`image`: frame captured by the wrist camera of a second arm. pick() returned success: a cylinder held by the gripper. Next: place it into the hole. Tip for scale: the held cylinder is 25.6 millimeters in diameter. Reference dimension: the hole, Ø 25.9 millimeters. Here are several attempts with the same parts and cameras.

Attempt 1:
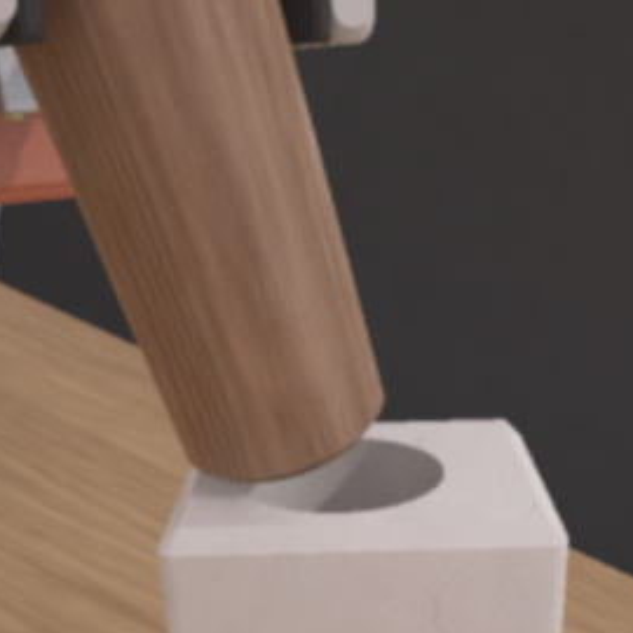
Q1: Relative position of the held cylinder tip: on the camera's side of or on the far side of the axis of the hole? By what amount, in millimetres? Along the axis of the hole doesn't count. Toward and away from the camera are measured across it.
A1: Far side, 3.5 mm
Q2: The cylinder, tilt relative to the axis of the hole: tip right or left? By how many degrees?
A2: Right, 13°

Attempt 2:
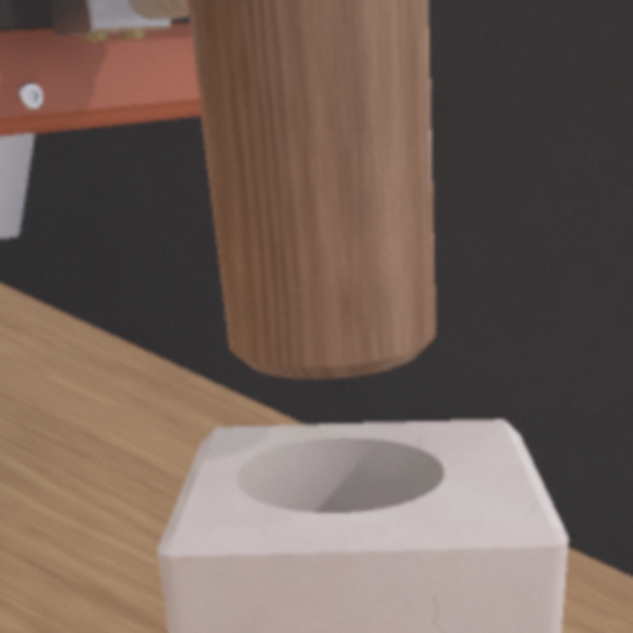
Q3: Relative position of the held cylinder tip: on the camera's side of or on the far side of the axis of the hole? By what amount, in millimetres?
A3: Far side, 7.9 mm
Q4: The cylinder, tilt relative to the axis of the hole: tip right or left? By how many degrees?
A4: Right, 2°

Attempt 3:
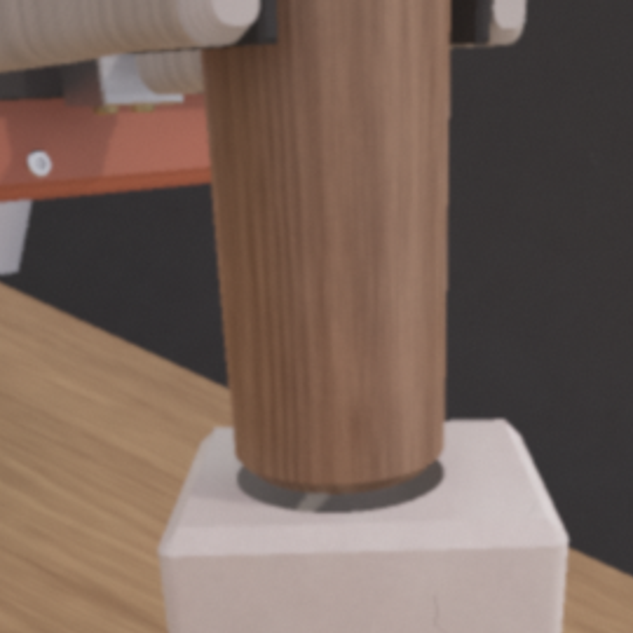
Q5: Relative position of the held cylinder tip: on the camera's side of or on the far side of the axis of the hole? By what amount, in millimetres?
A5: 0.0 mm
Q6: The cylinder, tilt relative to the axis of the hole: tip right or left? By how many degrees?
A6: 0°

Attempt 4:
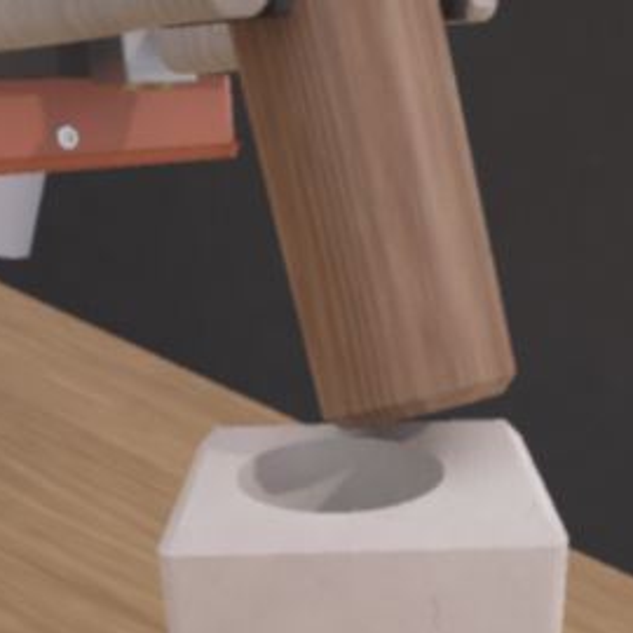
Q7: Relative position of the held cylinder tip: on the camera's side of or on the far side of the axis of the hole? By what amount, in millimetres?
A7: Far side, 10.1 mm
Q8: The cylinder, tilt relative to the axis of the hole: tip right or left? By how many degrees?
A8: Right, 12°
